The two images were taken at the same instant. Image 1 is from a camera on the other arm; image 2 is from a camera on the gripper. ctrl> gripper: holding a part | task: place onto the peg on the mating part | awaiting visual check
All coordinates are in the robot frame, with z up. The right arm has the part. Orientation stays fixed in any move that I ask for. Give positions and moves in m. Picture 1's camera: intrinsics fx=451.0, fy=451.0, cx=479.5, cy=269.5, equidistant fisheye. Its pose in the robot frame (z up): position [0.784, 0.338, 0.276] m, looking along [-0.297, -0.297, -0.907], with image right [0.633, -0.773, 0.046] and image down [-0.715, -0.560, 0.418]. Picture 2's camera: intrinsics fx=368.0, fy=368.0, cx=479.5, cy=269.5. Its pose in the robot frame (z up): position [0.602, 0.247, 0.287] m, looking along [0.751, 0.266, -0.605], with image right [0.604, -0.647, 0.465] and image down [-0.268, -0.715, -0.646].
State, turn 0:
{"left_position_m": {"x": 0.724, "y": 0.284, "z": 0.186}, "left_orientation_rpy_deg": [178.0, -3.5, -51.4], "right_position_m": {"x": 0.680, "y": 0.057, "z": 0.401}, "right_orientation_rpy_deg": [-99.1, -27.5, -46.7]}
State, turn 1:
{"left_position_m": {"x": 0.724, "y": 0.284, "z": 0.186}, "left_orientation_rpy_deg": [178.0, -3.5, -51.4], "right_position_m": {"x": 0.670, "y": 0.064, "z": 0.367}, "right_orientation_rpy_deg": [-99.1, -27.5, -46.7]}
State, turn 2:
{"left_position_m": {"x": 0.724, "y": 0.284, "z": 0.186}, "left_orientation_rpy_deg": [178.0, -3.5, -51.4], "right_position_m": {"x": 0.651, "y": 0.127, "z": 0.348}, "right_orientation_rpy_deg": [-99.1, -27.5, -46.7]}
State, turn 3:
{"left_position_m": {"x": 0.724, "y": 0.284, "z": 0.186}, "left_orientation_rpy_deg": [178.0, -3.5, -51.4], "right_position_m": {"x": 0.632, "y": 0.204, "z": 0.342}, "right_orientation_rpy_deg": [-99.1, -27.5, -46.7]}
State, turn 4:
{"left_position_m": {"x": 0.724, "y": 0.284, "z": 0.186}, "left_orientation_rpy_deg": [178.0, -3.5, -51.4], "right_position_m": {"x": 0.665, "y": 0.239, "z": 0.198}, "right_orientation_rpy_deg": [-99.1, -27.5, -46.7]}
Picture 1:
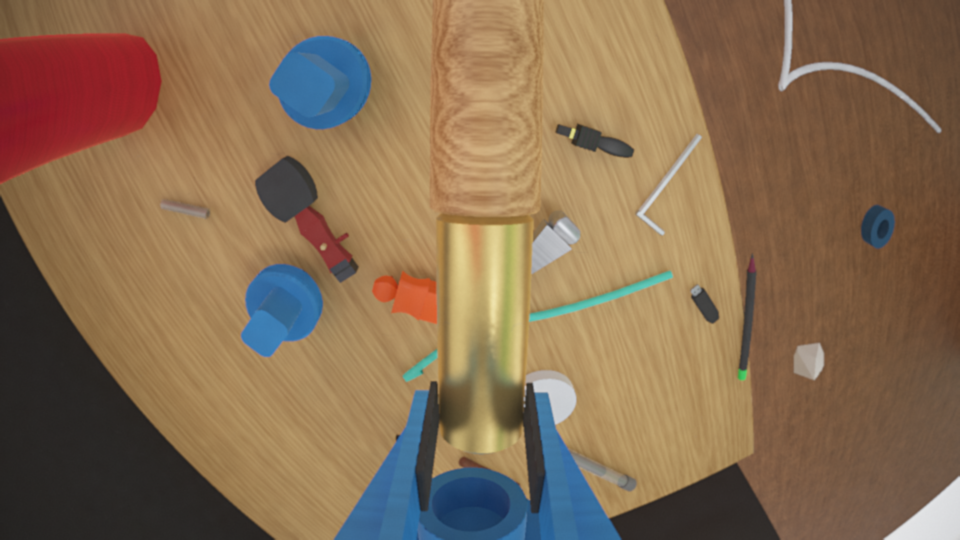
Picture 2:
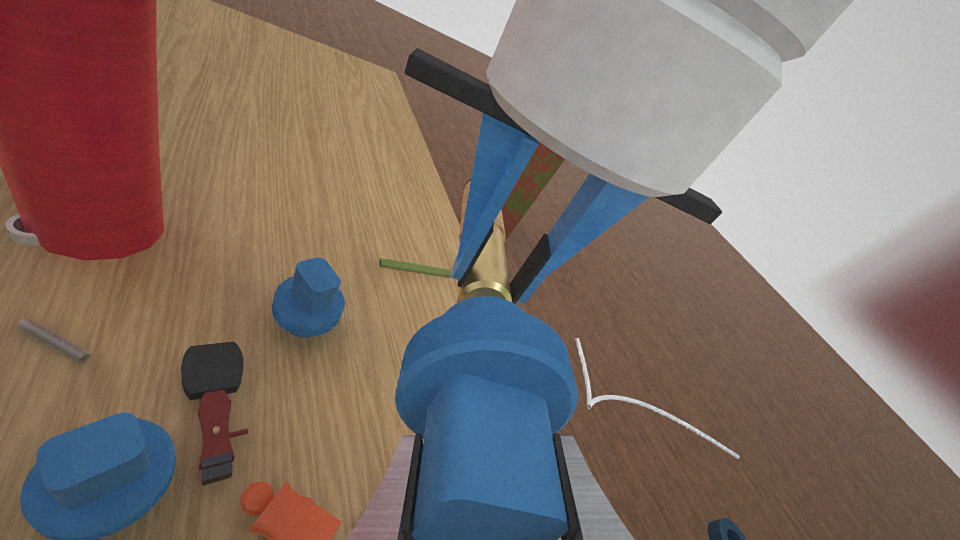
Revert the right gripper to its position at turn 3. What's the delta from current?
{"x": -0.033, "y": -0.035, "z": 0.144}
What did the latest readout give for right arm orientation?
[-99.1, -27.5, -46.7]
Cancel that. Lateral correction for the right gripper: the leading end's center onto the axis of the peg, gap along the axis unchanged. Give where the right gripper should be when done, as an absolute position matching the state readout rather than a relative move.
{"x": 0.666, "y": 0.236, "z": 0.193}
